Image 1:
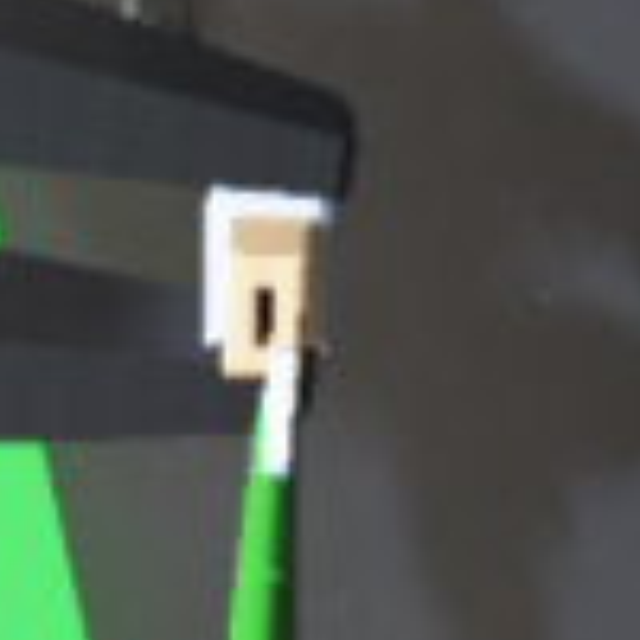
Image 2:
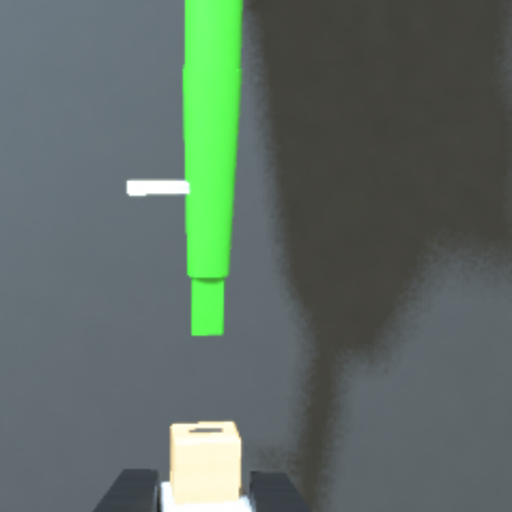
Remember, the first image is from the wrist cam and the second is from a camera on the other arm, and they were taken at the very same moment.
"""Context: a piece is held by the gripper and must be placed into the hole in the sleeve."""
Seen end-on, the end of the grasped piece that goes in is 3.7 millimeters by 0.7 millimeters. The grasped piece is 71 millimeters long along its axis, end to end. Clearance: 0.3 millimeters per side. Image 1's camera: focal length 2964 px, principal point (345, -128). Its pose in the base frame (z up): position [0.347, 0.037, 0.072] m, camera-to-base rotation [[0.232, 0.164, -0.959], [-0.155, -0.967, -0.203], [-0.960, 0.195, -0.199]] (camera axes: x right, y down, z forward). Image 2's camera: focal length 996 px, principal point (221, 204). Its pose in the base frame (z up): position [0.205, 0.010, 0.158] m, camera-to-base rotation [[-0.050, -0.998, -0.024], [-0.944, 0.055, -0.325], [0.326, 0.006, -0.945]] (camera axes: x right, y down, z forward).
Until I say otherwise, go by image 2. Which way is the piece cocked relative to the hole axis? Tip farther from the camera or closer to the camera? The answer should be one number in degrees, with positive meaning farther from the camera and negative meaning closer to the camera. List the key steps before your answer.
If it were straight, the piece would be seen about 68° from end-on
It's seen about 68° from end-on
Its tail end leans 68 - 68 = 0°
Final answer: 0
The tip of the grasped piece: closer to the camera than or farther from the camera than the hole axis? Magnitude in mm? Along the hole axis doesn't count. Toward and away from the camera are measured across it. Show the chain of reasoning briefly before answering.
Image 2: tip at (207, 333), hole at (205, 430)
Image 1: tip at (278, 390), hole at (263, 317)
Let g be the gap along the axis, d the offset away from image 2's camera, and s the offset to the right in image 2
s ≈ -0.1 mm
In image 2 it looks 11.0 mm out along the axis: 0.89 g + 0.46 d = 11.0
In image 1 it looks 1.2 mm across the axis (right is positive): 1.0 d - 0.09 s = 1.2
Solving: g = 11.7 mm, d = 1.2 mm
Final answer: Farther, 1.2 mm
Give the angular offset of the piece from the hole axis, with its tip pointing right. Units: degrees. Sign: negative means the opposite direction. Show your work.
Tip at (207, 333)
30 mm back along its center line: (212, 76)
If it were straight, that would be at (213, 76)
The difference has a component of 1.4 px left
At about 9.15 px/mm, that's 1.4 / 9.15 = 0.2 mm
Its tail end leans asin(0.2 / 30) = 0° that way
Final answer: 0
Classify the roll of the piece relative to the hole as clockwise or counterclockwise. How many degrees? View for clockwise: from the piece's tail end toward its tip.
Clockwise, 2°
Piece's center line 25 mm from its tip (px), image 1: (267, 580)
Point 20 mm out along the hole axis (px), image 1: (252, 446)
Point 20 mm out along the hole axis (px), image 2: (210, 270)
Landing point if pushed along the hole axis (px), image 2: (204, 426)
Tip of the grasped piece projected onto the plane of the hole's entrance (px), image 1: (283, 318)
